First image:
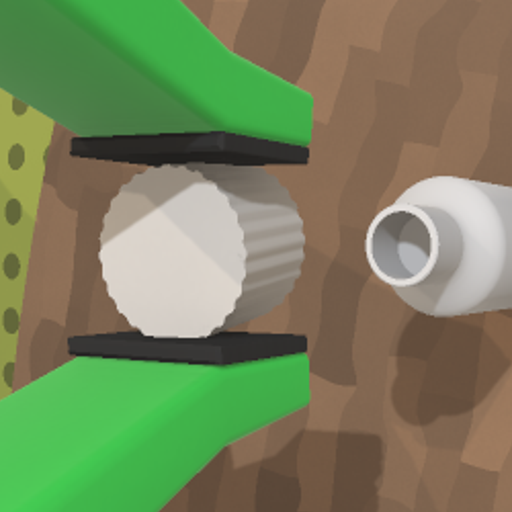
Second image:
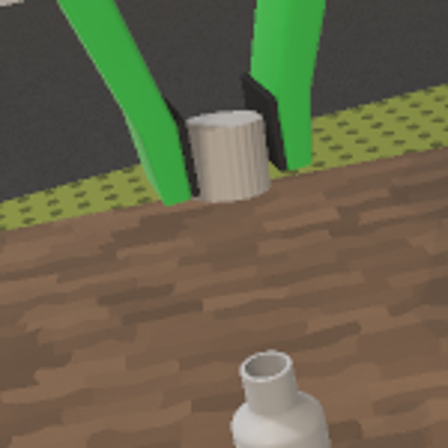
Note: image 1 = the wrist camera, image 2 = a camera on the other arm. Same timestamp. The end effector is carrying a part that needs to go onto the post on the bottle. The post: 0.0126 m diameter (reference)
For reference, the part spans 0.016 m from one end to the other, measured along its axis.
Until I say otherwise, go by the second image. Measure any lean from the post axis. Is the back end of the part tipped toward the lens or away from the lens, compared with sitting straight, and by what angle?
Away from the lens, 8.8°
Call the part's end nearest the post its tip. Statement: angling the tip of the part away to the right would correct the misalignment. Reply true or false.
true
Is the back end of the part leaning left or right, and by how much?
Right, 3.9°
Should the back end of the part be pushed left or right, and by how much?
Left, 3.9°
